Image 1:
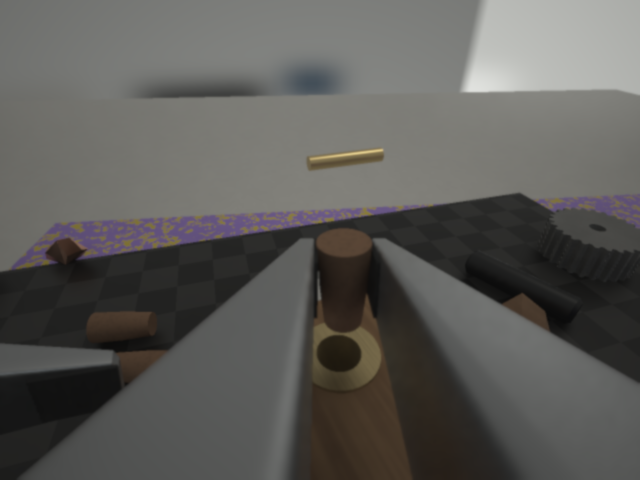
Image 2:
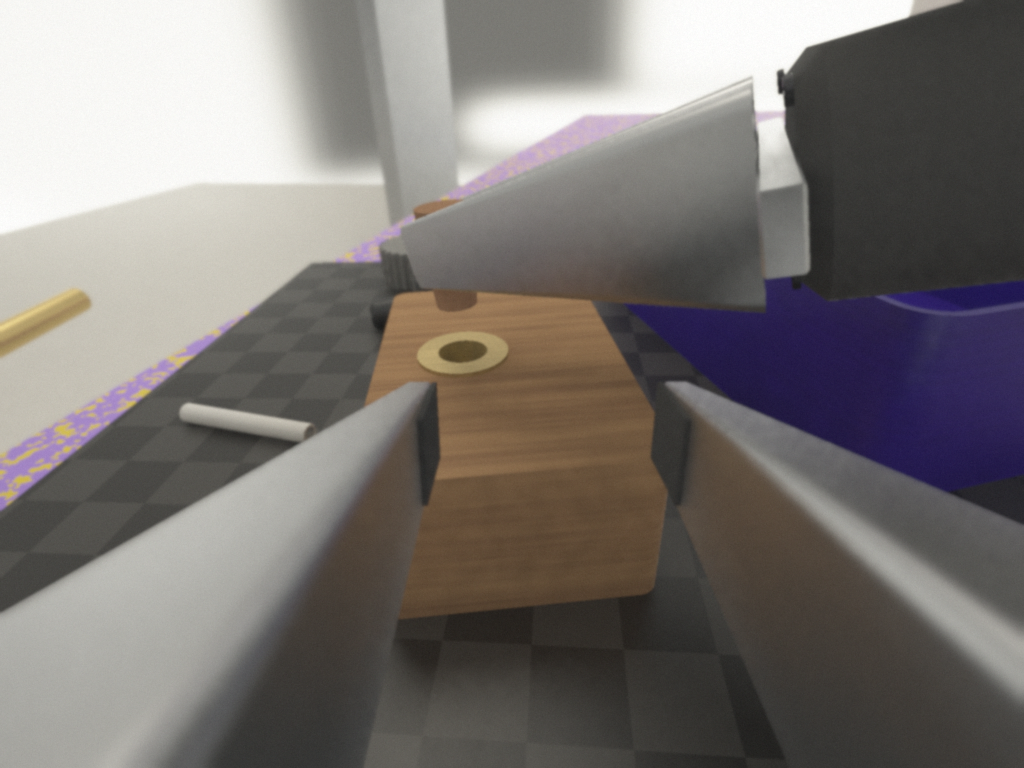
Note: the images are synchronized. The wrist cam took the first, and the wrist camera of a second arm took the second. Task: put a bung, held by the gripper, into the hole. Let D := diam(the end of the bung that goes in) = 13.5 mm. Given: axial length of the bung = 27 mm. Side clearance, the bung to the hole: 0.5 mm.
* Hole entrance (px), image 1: [338, 352]
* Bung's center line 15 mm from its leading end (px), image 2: [448, 251]
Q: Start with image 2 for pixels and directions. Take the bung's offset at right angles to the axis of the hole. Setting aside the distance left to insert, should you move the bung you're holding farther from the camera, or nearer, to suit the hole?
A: Nearer
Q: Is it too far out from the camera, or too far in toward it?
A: Too far out from the camera, 0.9 mm.
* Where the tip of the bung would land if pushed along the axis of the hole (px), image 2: [461, 349]
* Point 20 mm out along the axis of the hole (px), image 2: [456, 285]
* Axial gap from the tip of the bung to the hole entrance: 14.4 mm
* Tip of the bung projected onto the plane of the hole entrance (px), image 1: [341, 350]
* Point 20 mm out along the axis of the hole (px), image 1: [341, 307]
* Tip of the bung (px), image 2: [457, 303]
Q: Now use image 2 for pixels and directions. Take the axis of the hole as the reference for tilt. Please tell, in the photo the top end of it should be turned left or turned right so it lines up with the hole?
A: right
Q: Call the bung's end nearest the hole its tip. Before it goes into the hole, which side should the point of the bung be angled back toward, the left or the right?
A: It should be angled back toward the left.
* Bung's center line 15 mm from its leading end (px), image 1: [343, 278]
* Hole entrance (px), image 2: [462, 351]
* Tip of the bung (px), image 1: [342, 319]
